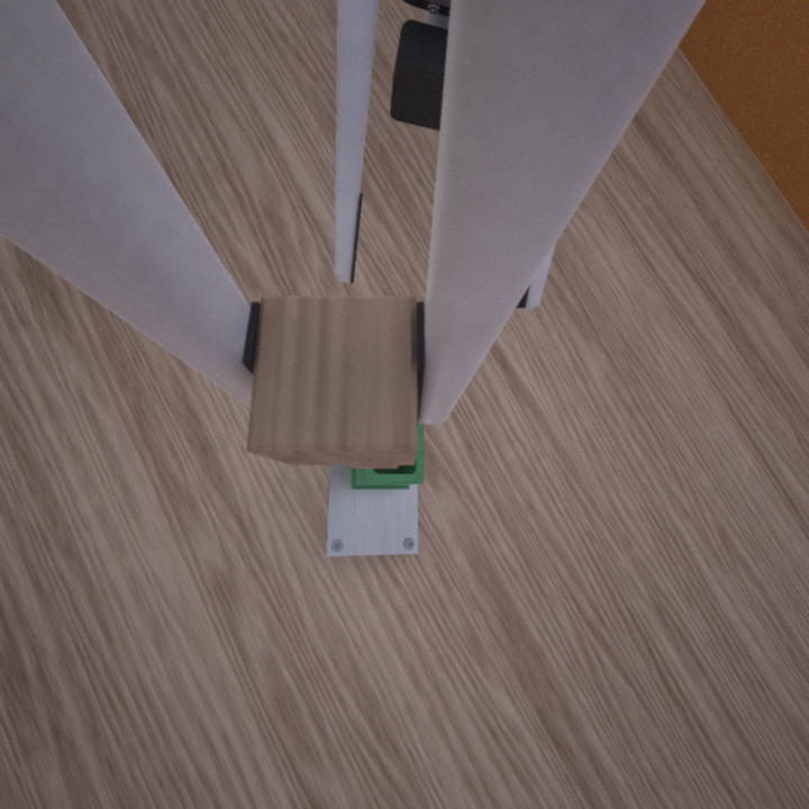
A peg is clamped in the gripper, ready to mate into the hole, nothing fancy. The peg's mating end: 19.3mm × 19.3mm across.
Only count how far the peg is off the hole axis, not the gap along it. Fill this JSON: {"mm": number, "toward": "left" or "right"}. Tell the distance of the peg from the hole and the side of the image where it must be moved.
{"mm": 12.8, "toward": "right"}

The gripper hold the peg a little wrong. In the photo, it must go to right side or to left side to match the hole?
Right side

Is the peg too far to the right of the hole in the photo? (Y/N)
N

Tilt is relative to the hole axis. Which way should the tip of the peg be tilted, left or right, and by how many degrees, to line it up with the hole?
Left, 13 degrees
